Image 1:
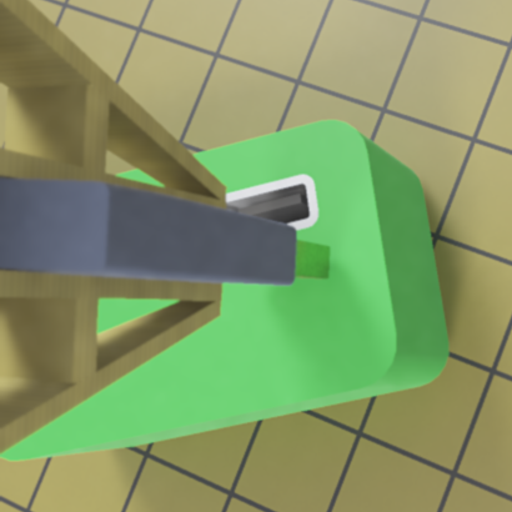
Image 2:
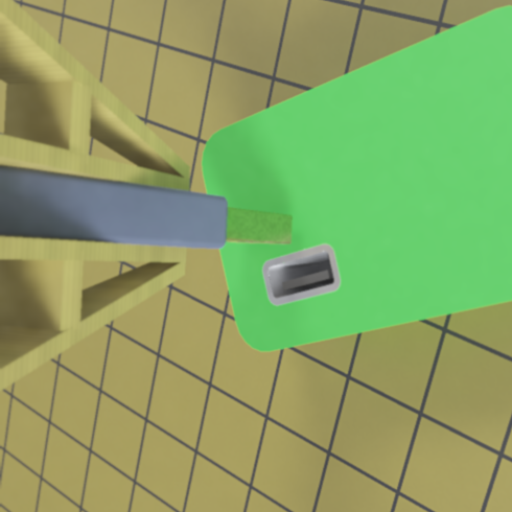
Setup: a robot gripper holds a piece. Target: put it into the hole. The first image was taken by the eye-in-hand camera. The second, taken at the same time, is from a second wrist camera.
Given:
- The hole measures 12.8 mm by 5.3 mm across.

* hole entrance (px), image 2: (300, 275)
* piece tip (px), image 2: (266, 229)
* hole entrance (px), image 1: (266, 210)
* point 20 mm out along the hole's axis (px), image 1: (152, 166)
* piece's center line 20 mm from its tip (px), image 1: (189, 247)
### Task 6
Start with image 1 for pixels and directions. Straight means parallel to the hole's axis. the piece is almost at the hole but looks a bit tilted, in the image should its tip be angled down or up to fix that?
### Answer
its tip should be angled down.
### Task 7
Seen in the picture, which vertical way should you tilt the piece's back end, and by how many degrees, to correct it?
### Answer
Up, 4°
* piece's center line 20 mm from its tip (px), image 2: (134, 217)
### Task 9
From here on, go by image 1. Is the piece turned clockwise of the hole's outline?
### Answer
Yes.
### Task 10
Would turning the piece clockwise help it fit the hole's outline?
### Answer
No.
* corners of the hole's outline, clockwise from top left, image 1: (222, 203), (306, 182), (311, 218), (227, 238)
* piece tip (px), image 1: (286, 260)
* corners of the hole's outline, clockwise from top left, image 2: (267, 267), (328, 250), (335, 283), (274, 299)
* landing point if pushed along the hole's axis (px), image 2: (274, 229)
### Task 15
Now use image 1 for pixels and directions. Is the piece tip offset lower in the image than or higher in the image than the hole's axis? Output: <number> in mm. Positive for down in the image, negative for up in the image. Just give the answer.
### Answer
+5.7
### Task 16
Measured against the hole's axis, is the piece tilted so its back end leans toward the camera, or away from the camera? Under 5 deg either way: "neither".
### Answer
toward
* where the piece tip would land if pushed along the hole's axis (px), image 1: (294, 263)
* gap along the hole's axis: 1.8 mm
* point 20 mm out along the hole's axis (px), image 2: (188, 290)
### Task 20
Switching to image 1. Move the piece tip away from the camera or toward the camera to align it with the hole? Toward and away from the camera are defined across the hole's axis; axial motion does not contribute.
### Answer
away
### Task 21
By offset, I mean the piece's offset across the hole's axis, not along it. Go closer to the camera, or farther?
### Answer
Farther.
